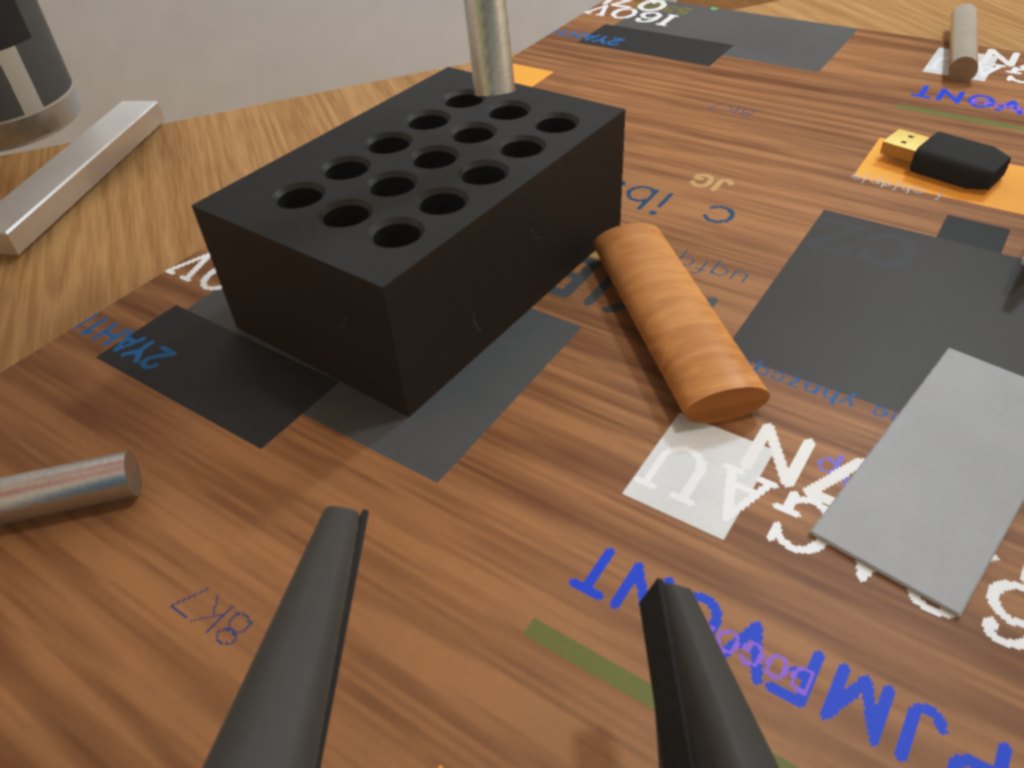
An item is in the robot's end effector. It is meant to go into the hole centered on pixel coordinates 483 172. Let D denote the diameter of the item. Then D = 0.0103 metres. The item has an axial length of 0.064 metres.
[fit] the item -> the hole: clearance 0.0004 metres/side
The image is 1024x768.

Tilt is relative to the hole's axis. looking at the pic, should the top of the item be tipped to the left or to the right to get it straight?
right

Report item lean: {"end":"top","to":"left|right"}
{"end":"top","to":"left"}

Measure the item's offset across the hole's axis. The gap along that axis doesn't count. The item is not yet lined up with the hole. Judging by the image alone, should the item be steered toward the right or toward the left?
Toward the left

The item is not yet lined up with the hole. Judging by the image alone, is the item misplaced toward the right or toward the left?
Toward the right

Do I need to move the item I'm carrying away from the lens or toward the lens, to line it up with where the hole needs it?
I need to move it toward the lens.

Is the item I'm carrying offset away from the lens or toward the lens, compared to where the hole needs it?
It's offset away from the lens.

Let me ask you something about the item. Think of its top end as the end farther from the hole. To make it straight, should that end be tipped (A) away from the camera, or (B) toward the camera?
B

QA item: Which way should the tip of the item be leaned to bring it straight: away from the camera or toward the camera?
The tip should be leaned 15.0° away from the camera.
